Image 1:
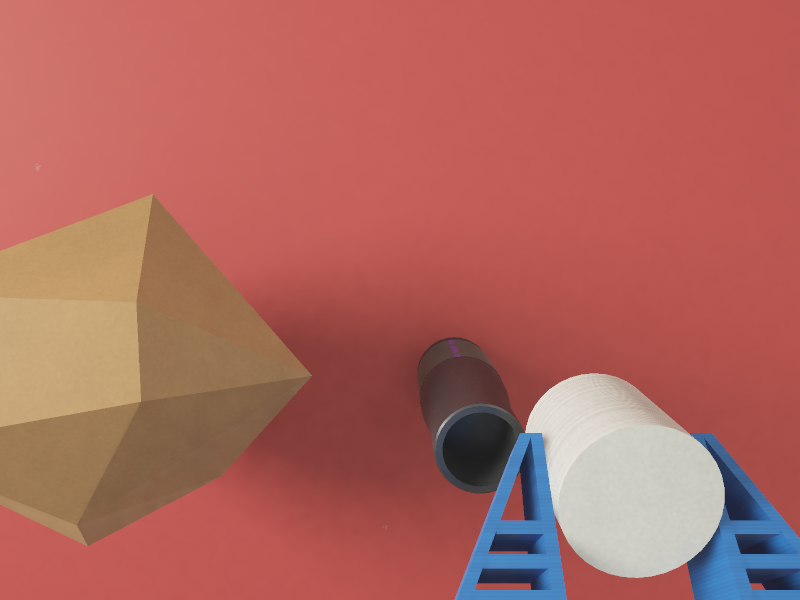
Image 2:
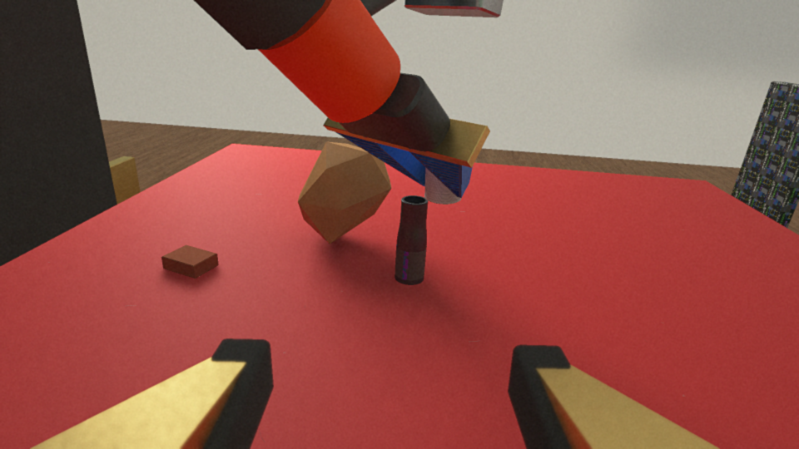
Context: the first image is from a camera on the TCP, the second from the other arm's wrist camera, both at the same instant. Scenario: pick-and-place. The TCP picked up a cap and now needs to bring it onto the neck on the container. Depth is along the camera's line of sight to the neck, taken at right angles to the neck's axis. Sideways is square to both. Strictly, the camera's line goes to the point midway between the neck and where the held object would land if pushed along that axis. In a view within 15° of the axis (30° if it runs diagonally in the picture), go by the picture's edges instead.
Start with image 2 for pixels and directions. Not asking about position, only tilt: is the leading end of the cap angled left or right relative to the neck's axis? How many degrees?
Right, 2°

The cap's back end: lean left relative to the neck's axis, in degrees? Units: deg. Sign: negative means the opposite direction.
2

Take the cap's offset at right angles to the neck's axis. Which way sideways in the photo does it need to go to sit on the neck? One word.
left

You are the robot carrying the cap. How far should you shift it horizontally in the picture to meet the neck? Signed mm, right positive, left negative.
-19.4 mm

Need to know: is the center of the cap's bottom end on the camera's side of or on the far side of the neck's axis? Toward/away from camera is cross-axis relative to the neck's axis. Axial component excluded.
Camera's side

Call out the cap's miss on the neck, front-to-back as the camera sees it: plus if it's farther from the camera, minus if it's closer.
-7.7 mm
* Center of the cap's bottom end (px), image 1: (590, 435)
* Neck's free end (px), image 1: (480, 449)
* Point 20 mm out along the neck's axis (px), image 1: (496, 492)
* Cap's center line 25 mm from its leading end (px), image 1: (640, 501)
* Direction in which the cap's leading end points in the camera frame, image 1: [0.00, -0.19, 0.98]
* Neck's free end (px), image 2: (414, 199)
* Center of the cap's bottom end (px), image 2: (442, 197)
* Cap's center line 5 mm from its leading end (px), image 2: (443, 190)
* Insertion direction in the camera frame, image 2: [-0.05, 0.92, 0.39]
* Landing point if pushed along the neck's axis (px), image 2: (442, 205)
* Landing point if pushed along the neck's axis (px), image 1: (580, 425)
